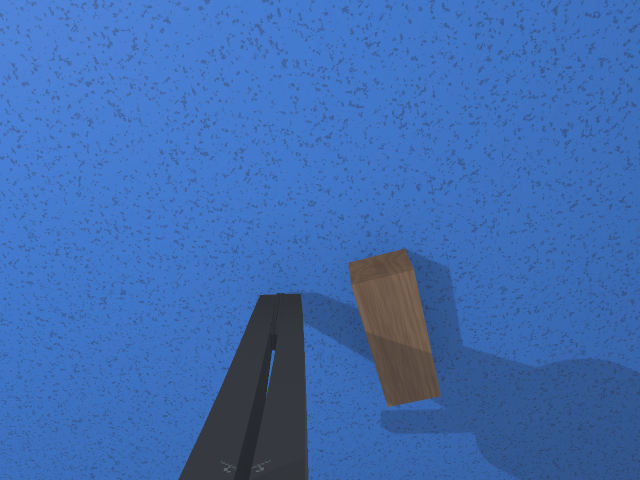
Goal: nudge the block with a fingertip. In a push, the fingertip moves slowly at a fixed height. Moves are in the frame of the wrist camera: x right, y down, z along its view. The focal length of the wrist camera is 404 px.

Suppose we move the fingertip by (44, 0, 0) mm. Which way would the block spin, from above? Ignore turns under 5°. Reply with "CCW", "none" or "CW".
CW

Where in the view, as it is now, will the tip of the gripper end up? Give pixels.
(397, 300)

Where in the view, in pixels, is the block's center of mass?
(395, 331)

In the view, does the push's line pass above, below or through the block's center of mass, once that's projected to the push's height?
Above it

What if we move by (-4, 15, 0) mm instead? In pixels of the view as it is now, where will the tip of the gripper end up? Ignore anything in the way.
(269, 340)

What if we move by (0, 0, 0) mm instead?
(281, 300)
